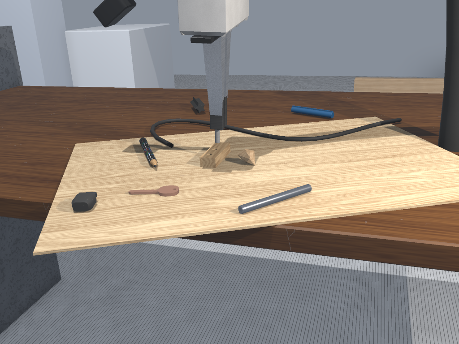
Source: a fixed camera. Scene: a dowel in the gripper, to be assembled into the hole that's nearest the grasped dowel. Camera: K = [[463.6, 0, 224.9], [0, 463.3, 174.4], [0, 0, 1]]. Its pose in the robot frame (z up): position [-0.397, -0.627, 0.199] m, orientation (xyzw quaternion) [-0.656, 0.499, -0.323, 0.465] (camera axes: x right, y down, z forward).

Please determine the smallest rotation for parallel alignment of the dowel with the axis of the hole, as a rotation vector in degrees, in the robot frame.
[-3, 5, 0]
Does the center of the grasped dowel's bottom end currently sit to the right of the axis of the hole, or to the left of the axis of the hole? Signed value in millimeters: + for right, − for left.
4.1
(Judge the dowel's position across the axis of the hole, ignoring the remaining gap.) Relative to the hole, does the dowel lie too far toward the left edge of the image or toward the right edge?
It lies too far toward the right edge.
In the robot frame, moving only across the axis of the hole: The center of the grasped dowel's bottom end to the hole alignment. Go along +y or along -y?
+y
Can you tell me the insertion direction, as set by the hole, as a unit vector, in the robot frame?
[0.00, 0.00, -1.00]
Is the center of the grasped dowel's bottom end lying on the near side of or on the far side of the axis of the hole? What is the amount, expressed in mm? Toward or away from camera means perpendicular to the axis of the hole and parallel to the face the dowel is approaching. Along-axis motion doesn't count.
Unclear from this view: somewhere between 5.0 mm to the near side and 13.0 mm to the far side. A closer look or another angle would help.
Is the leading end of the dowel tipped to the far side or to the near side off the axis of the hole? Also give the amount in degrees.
Unclear from this view: probably between 24° to the near side and 26° to the far side. I'd look again from closer, or from another side.
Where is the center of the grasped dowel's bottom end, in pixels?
(217, 142)
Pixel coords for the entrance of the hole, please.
(214, 149)
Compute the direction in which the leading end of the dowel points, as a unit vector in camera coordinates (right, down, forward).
[0.01, 0.89, 0.45]
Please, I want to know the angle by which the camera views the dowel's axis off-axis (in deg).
67°
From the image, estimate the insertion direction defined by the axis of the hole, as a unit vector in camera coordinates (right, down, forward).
[0.04, 0.93, 0.36]
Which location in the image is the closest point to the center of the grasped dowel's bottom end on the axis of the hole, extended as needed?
(214, 142)
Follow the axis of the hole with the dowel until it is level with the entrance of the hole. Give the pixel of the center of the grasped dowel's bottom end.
(217, 149)
